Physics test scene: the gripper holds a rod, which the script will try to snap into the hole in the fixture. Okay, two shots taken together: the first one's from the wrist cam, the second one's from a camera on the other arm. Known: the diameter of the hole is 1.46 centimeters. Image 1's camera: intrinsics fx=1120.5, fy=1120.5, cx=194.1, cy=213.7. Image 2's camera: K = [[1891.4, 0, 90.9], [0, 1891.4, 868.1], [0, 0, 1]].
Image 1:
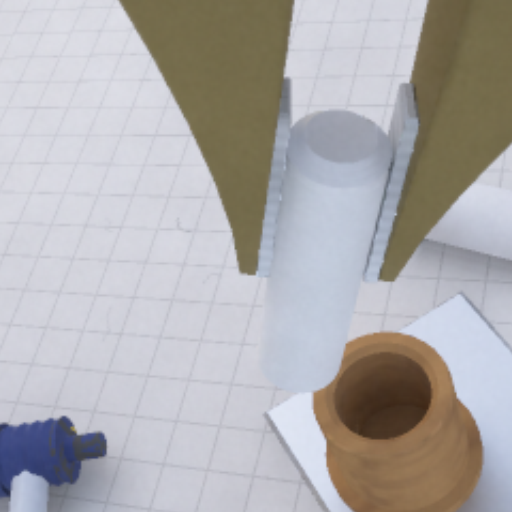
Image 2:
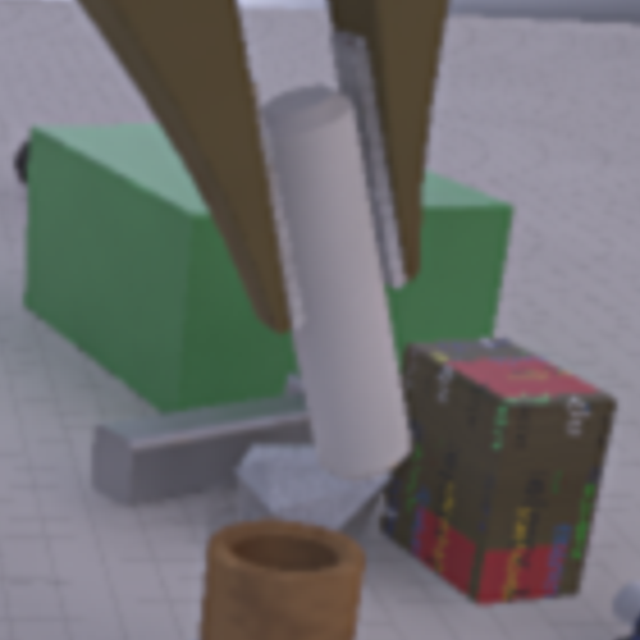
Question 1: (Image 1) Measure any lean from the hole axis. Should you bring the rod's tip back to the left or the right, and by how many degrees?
The right, 19°
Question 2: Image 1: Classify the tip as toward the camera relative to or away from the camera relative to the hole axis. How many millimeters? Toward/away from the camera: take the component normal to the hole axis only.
Away, 3.1 mm
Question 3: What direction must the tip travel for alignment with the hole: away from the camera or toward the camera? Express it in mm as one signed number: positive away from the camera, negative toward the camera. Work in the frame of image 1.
-3.1
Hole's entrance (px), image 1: [380, 391]
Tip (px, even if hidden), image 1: [297, 363]
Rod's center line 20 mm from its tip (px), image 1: [313, 281]
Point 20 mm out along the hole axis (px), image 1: [354, 319]
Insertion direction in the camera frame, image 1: [0.30, 0.60, 0.74]
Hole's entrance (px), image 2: [286, 547]
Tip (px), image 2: [366, 465]
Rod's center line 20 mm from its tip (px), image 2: [339, 322]
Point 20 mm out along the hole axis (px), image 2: [303, 397]
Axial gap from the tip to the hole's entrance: 10.6 mm
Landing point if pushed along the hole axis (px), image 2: [356, 541]
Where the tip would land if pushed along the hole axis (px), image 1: [313, 398]
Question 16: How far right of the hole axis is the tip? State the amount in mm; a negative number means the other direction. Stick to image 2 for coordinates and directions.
9.0
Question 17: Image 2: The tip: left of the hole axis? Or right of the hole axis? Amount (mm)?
Right, 9.0 mm
